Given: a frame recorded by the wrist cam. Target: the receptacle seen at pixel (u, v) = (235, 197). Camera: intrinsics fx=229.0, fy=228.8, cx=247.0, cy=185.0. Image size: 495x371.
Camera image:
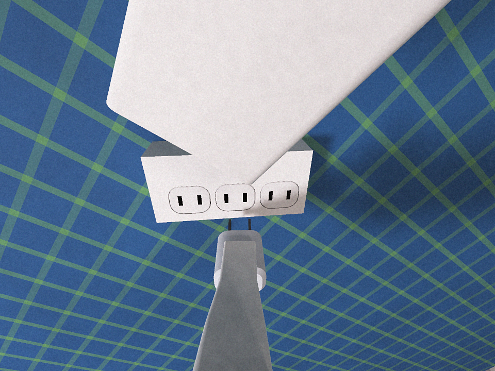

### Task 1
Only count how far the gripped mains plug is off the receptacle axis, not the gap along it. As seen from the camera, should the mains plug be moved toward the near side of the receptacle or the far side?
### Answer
near
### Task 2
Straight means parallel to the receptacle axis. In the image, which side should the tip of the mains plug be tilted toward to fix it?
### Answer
Left
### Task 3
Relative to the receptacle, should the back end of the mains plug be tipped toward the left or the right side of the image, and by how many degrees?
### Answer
Toward the right side, 4.2 degrees
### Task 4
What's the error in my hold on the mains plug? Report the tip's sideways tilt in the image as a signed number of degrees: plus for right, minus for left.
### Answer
4.2°
